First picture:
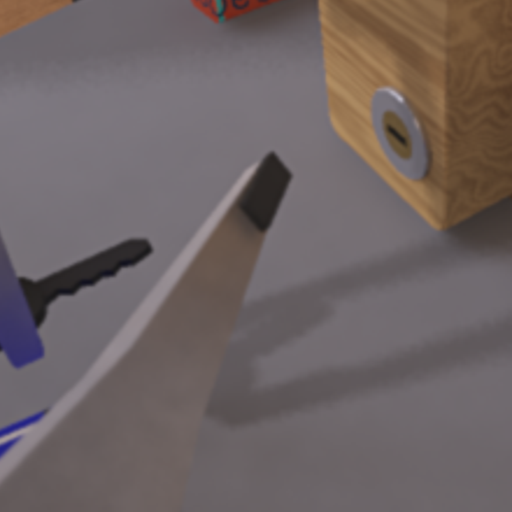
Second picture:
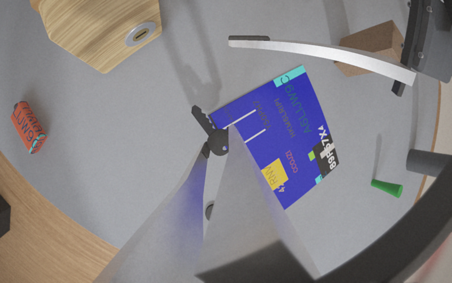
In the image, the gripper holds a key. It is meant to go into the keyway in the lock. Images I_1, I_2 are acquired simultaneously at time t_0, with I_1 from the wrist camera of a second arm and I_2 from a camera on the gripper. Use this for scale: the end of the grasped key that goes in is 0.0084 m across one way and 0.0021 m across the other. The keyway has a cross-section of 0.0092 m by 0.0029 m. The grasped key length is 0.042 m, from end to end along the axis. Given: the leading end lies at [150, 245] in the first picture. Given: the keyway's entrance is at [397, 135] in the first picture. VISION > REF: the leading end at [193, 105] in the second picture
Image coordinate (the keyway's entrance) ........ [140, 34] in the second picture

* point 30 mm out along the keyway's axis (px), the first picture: [299, 179]
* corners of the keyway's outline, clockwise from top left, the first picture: [387, 122], [406, 139], [406, 148], [387, 130]
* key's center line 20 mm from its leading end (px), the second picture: [210, 128]
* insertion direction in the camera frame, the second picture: [-0.57, -0.79, -0.24]
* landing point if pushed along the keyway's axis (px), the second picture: [141, 33]
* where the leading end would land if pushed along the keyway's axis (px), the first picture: [398, 133]
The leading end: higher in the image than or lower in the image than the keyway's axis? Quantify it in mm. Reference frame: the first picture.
higher, 0.2 mm
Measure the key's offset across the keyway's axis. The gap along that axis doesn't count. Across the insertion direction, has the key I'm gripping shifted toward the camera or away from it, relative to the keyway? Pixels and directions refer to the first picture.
It has shifted toward the camera.
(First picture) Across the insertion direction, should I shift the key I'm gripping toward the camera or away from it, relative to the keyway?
I should shift it away from the camera.
